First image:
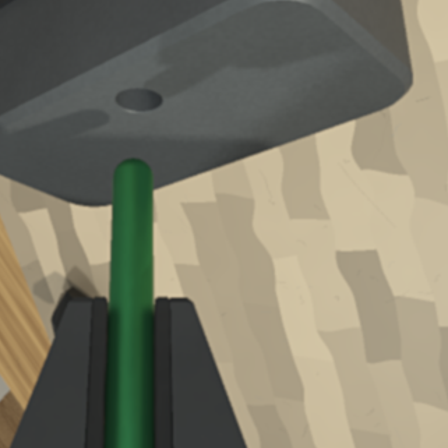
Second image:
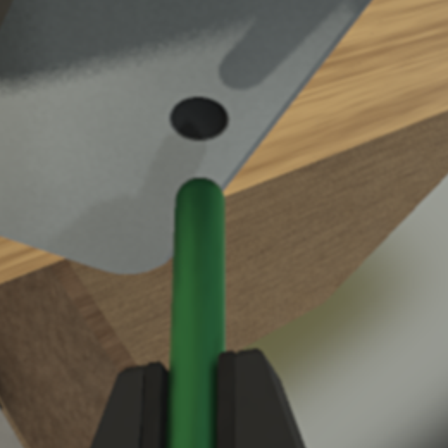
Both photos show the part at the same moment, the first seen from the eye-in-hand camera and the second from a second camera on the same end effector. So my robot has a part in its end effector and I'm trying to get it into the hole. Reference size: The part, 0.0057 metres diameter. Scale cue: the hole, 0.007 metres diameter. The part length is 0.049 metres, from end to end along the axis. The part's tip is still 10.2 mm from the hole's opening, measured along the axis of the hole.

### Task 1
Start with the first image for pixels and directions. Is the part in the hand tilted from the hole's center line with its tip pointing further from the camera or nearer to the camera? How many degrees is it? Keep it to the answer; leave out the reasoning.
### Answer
9 degrees further
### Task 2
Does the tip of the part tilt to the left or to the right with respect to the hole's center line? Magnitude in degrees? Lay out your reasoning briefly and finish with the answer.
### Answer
Tip at (133, 161)
30 mm back along its center line: (130, 371)
If it were straight, that would be at (123, 381)
The difference has a component of 6.2 px to the right
At about 8.33 px/mm, that's 6.2 / 8.33 = 0.7 mm
Its rear end leans asin(0.7 / 30) = 1° that way, so its tip points to the left
Final answer: 1 degree left
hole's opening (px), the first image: (138, 101)
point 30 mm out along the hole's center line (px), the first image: (130, 300)
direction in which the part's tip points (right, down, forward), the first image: [-0.02, -0.79, 0.61]
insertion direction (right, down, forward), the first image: [0.01, -0.88, 0.48]
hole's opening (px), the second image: (199, 119)
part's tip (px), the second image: (200, 181)
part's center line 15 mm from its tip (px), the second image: (198, 300)
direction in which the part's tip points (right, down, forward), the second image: [-0.02, -0.79, 0.61]
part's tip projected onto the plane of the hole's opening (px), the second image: (203, 121)
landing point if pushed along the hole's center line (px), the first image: (136, 99)
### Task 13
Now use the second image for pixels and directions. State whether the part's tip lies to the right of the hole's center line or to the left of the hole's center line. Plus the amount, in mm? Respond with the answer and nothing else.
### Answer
0.5 mm right
